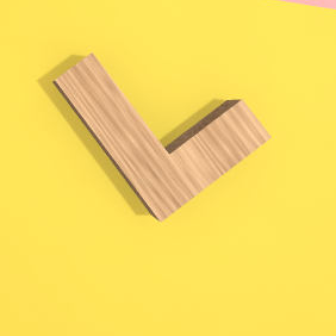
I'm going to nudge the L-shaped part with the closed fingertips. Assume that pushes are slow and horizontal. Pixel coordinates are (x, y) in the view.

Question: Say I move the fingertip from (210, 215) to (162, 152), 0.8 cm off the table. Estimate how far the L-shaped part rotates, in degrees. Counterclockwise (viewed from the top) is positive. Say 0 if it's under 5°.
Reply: 0
